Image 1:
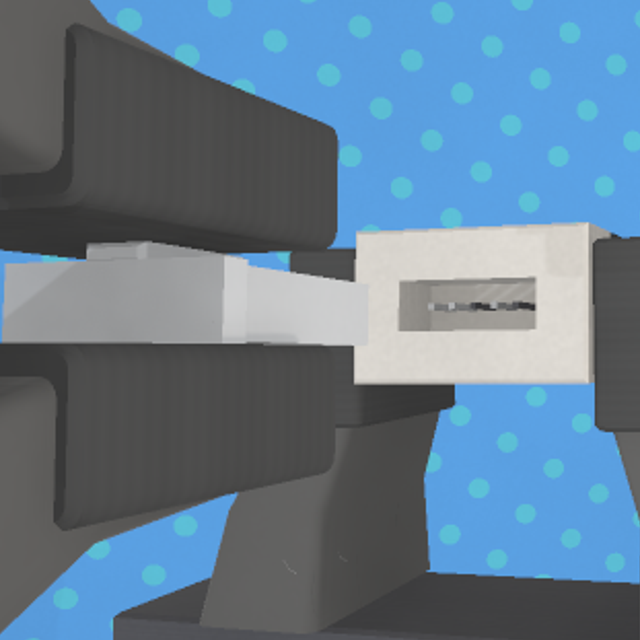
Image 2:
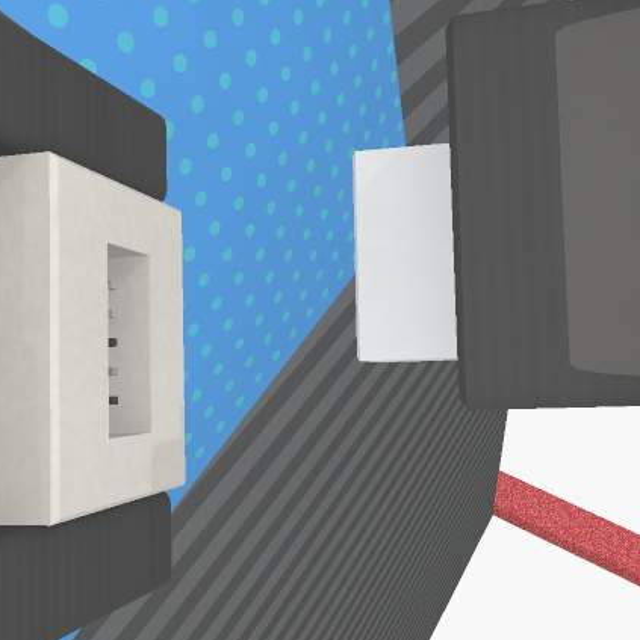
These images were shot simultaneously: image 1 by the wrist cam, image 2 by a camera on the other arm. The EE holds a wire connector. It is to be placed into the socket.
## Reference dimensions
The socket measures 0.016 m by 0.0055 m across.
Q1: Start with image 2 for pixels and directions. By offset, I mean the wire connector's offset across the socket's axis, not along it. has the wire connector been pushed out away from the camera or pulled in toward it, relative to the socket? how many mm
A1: pulled in toward the camera, 1.4 mm
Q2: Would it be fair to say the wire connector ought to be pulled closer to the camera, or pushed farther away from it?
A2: pushed
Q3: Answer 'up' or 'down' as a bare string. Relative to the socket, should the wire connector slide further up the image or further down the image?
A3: down
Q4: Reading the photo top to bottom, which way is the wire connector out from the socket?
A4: Toward the top
